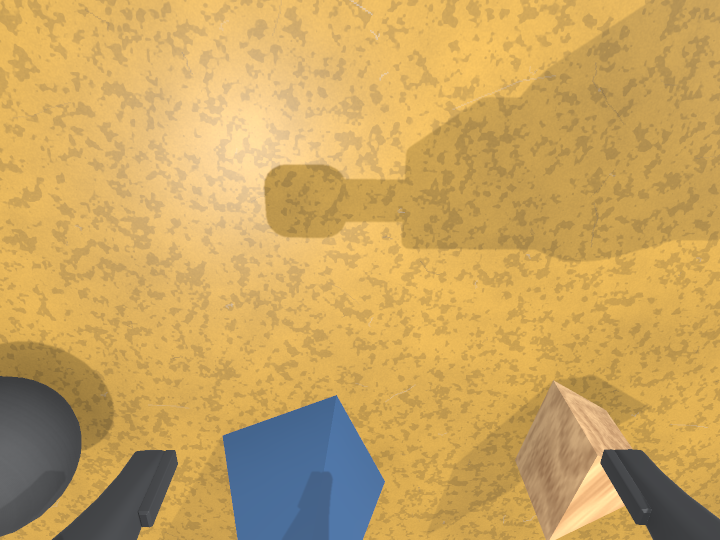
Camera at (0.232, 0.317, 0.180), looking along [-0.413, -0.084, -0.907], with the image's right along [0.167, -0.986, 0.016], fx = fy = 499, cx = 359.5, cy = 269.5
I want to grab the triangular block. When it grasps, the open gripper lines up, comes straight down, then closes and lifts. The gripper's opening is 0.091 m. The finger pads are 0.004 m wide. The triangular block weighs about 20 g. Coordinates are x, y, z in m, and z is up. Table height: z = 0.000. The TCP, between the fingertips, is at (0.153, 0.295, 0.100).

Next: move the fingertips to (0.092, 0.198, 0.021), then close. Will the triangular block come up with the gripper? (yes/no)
yes

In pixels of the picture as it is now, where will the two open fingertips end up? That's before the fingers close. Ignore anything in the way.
(468, 447) and (680, 447)
